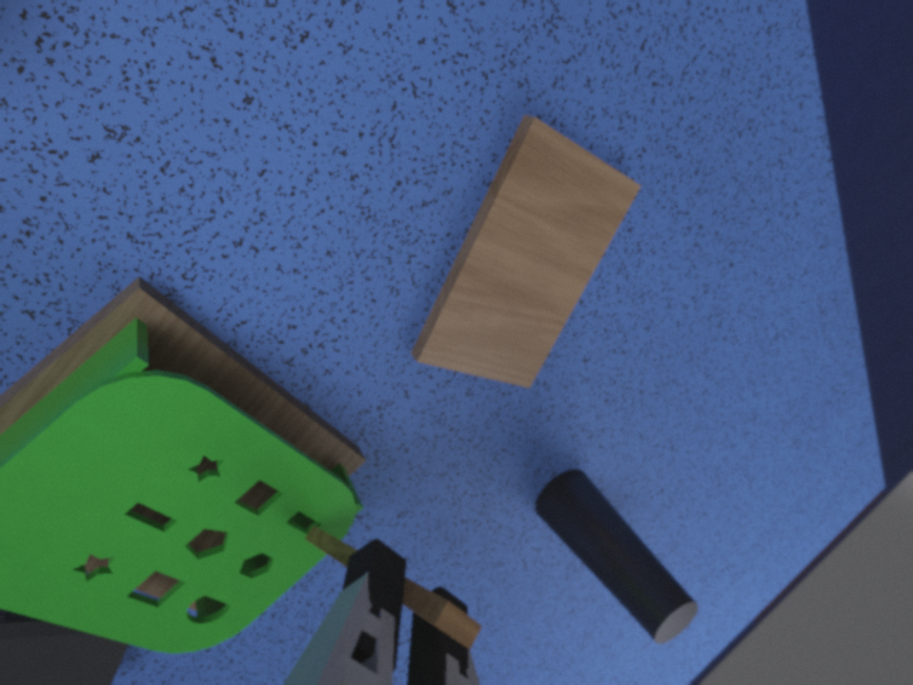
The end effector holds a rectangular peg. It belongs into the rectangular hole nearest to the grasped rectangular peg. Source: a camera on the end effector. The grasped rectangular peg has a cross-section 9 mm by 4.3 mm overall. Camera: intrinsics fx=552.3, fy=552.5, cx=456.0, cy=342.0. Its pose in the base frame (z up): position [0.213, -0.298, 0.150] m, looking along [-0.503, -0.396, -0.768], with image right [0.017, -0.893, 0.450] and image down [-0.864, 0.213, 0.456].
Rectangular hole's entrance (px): (303,523)
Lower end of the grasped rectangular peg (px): (320,540)
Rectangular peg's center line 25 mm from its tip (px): (351,559)
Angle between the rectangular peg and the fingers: 45.1°
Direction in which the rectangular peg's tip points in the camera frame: [-0.52, 0.11, 0.85]
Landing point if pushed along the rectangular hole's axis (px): (317,530)
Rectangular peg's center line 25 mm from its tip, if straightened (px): (346,611)
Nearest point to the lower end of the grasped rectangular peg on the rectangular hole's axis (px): (306,533)

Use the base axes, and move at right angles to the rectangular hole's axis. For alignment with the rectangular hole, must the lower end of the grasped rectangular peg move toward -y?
No

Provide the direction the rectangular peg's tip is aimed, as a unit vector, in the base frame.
[-0.53, 0.15, -0.83]

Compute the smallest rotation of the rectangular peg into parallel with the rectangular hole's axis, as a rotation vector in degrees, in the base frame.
[-9, -32, 0]

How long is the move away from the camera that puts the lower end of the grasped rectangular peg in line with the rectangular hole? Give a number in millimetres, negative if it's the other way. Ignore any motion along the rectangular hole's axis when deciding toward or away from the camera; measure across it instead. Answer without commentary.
-5.2

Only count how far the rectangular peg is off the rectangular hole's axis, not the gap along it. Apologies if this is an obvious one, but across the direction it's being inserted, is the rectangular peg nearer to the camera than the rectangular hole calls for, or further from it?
further

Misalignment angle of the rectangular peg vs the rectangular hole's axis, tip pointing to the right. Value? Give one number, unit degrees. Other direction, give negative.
-12.2

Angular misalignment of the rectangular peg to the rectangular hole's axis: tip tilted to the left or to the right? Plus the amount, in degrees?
12.2° left

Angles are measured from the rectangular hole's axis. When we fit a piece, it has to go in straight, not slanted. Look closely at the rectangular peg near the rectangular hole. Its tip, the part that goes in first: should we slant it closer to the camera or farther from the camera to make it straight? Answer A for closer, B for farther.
A

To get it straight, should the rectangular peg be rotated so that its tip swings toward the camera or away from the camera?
Toward the camera

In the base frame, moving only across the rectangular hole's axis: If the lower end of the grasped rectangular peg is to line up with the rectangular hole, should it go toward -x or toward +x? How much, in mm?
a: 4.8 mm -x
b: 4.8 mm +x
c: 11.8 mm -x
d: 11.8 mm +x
b
